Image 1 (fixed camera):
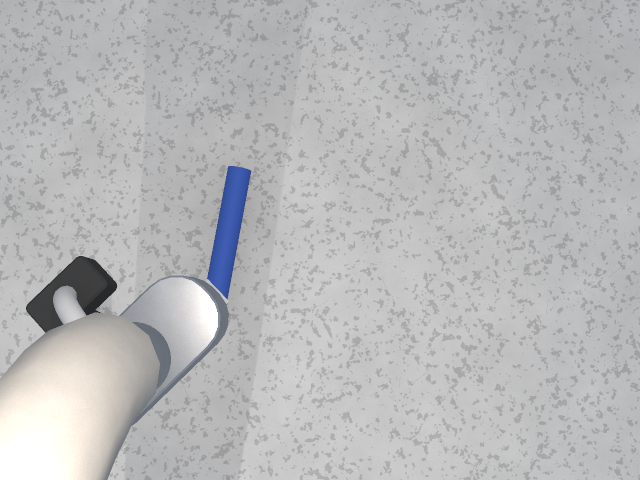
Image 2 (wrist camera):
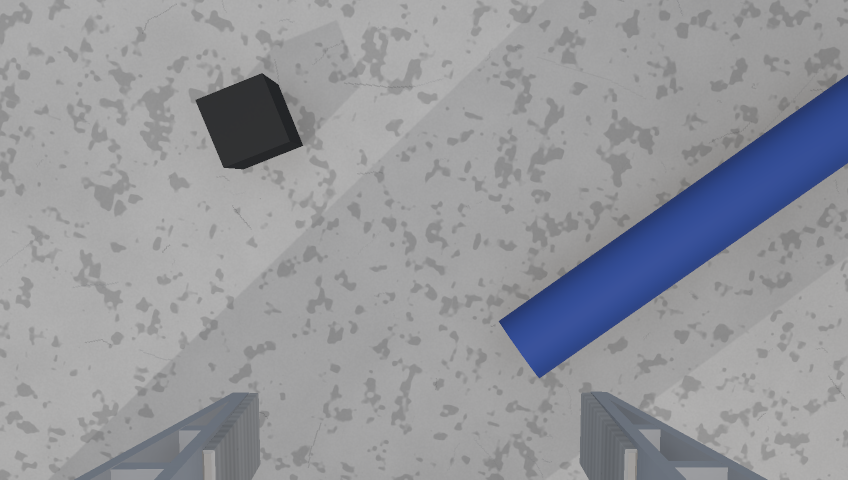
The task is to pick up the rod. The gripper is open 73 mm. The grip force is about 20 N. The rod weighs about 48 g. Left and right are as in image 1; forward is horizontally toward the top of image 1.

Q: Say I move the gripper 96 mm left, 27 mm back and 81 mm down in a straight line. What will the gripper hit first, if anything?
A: The table
